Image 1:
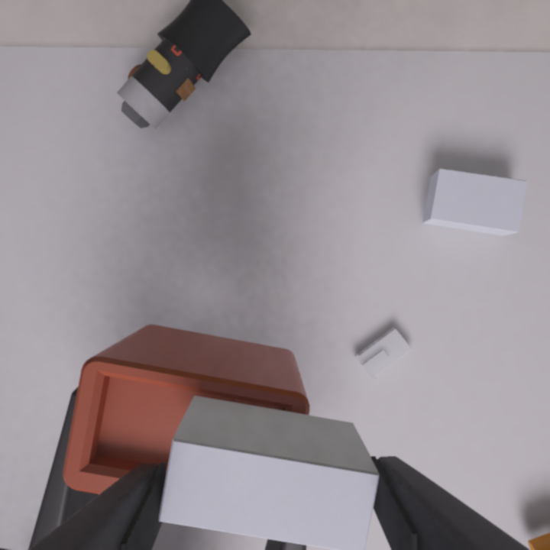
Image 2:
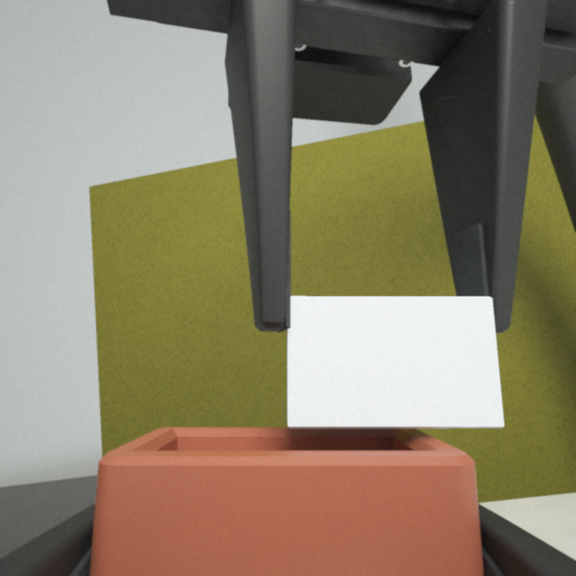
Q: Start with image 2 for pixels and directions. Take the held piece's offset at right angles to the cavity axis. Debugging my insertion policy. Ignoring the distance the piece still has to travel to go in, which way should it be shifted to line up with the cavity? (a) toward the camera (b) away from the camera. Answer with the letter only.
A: a
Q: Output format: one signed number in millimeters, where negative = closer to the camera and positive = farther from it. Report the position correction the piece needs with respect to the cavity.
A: -7.1
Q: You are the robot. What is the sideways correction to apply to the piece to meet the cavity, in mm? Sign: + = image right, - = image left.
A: -22.1 mm
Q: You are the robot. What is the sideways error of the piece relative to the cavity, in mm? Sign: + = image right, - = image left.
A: +22.1 mm
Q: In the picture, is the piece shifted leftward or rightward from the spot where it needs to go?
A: It's shifted rightward.
